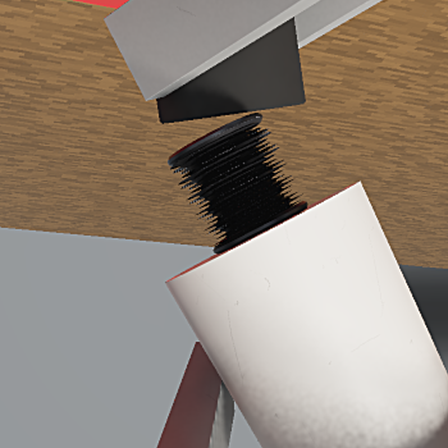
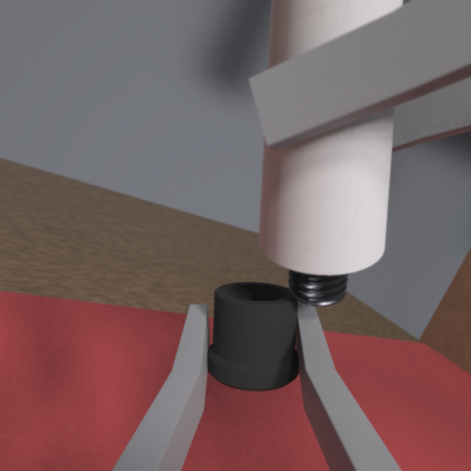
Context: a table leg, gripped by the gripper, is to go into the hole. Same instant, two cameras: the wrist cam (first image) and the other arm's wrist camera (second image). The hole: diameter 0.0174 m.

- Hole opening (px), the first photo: (233, 113)
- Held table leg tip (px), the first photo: (213, 135)
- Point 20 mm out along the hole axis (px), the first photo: (251, 235)
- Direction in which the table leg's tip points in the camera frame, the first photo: [-0.46, -0.89, -0.01]
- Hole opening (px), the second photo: (256, 292)
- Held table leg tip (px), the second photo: (317, 290)
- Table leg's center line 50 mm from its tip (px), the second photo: (328, 107)
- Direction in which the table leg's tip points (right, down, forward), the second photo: [0.03, 0.87, 0.48]
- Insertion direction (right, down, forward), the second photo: [-0.04, 0.99, 0.16]
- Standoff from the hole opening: 3 mm
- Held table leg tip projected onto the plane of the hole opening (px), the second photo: (316, 299)
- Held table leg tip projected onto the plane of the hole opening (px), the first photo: (210, 117)
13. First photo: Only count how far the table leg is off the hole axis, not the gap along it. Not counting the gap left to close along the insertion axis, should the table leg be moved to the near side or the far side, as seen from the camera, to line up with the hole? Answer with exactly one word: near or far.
far
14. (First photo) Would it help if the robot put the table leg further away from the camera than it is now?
Yes
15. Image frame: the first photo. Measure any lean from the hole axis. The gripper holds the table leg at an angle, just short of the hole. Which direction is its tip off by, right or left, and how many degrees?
Left, 19 degrees
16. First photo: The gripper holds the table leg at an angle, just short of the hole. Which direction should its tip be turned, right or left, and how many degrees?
Right, 19 degrees
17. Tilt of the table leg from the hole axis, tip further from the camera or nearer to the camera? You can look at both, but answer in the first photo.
Further
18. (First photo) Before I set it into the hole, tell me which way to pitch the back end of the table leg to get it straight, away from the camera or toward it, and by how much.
Away from the camera by 7°
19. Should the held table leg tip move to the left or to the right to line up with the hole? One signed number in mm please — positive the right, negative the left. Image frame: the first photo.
4
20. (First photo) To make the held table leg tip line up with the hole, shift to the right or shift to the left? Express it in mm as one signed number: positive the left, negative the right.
-4
